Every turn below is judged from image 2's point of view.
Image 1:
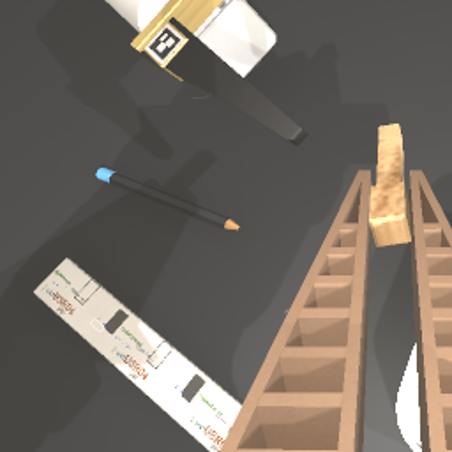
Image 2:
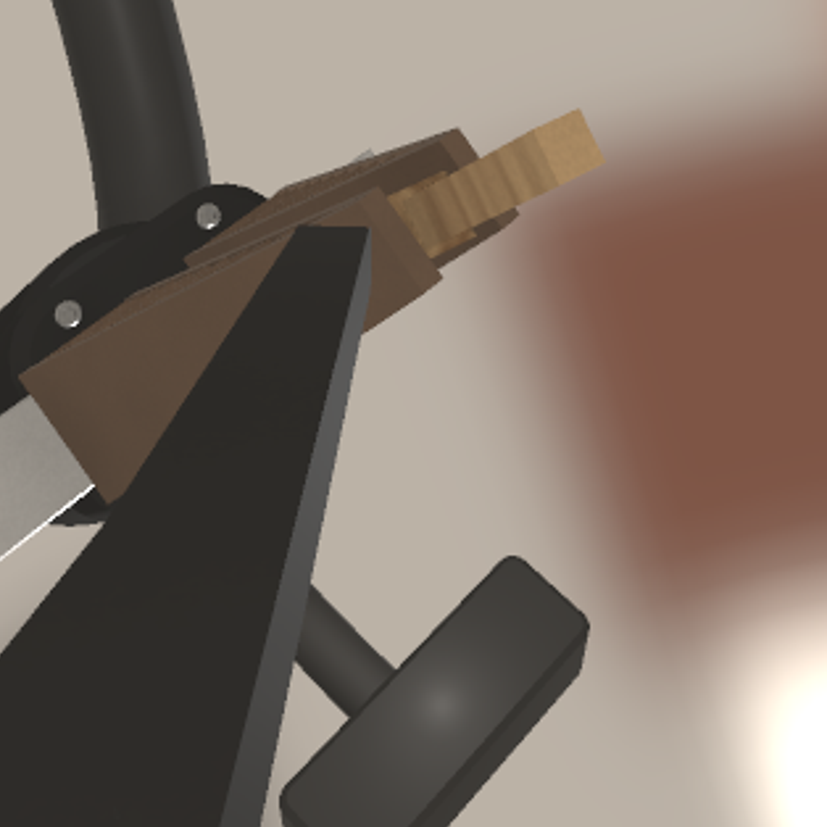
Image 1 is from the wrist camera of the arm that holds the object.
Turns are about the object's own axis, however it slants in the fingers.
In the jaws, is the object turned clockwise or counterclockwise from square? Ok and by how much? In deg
11° clockwise
